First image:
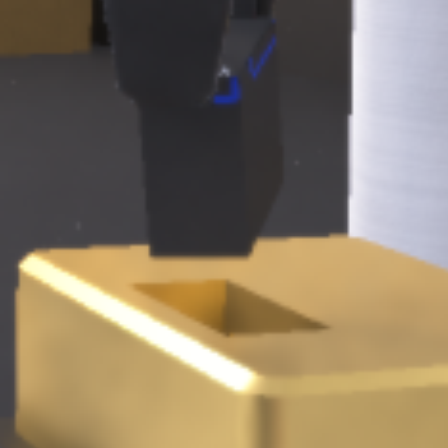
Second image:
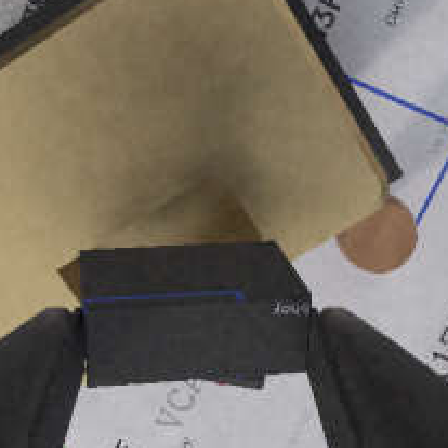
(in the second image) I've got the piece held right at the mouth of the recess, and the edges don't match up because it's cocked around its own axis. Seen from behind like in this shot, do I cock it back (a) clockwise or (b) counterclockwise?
b
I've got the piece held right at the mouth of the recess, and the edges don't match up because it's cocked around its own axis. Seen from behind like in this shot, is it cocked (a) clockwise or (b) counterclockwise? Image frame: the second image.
a
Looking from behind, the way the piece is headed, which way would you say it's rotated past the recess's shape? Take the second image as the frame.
Clockwise.
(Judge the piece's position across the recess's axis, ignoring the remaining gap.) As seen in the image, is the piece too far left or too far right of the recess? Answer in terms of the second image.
Too far right
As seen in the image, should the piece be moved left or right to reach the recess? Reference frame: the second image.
Left
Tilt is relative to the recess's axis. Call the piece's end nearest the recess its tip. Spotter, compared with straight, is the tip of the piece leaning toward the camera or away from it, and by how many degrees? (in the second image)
Toward the camera, 3°
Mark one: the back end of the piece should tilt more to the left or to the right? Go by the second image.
left
